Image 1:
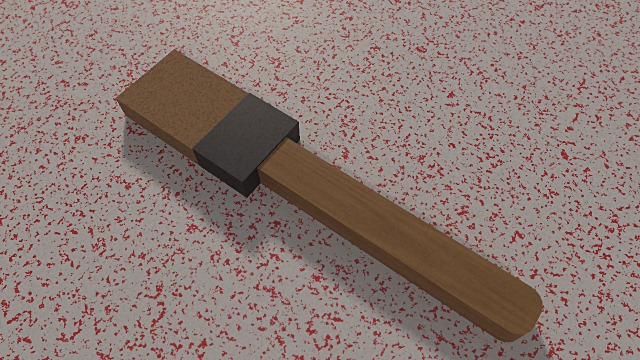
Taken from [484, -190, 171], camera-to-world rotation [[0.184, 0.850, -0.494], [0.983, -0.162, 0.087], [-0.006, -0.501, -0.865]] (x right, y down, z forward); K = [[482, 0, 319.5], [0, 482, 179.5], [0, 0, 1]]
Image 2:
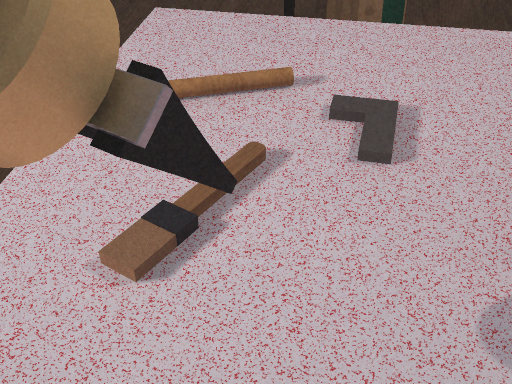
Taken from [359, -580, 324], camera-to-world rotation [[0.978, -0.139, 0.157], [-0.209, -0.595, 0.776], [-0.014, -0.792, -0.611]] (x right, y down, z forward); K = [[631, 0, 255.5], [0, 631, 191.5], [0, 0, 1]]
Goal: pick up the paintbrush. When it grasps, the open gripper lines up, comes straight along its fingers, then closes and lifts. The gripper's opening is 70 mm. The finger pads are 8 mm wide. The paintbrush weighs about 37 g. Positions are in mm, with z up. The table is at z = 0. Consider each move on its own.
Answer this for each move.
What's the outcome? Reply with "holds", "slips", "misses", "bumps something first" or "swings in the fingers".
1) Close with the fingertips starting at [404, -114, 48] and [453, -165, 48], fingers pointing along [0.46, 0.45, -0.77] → misses
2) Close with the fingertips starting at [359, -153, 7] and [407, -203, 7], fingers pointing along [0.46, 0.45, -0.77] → holds
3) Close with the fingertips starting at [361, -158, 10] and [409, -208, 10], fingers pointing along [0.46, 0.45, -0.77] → holds
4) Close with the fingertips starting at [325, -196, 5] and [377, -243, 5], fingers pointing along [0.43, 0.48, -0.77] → holds
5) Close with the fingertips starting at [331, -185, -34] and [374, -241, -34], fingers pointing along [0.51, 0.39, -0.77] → bumps something first
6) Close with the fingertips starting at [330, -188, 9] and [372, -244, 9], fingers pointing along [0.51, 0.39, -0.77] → holds
